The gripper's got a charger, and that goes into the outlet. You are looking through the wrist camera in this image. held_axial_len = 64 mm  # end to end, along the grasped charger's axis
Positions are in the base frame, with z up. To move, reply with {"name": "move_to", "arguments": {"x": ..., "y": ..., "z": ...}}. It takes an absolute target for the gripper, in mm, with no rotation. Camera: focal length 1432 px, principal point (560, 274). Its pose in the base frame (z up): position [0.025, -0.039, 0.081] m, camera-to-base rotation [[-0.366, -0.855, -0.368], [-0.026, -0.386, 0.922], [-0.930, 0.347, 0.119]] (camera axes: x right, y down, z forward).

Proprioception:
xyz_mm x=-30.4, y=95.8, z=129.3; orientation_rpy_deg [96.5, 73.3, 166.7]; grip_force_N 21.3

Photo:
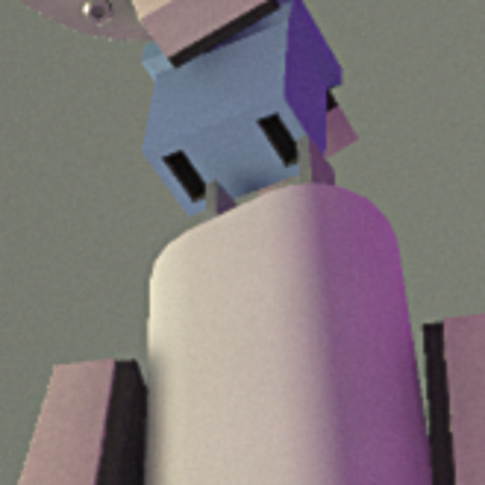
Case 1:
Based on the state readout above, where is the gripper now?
x=-30.4, y=95.8, z=129.3

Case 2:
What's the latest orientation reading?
[96.5, 73.3, 166.7]

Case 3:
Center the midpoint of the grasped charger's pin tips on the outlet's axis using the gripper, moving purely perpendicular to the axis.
{"name": "move_to", "arguments": {"x": -27.0, "y": 94.8, "z": 132.3}}
